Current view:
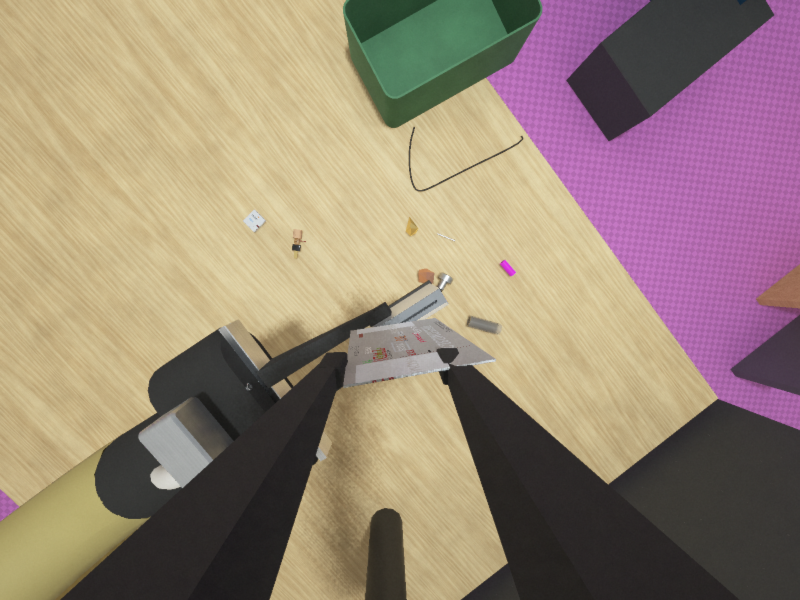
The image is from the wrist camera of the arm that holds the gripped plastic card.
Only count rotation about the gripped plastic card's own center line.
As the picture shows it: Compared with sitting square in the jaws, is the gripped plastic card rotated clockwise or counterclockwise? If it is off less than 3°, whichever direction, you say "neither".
Counterclockwise
